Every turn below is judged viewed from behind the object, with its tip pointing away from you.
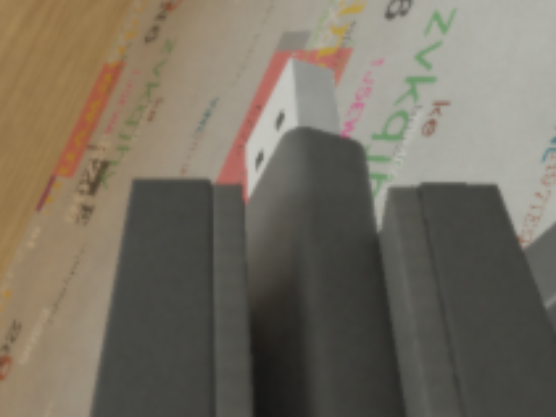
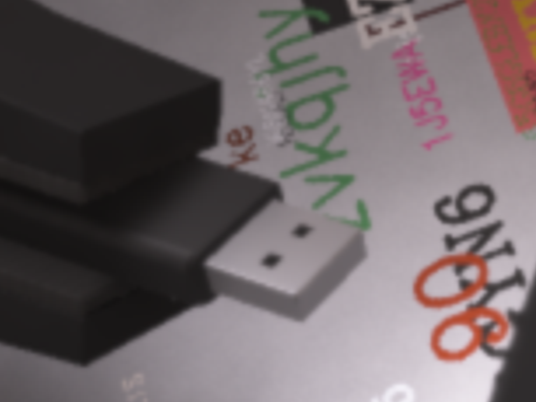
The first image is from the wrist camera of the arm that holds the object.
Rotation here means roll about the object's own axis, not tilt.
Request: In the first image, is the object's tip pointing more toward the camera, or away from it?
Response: away
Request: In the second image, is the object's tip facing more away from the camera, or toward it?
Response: toward
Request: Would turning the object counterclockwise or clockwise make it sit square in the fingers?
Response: counterclockwise
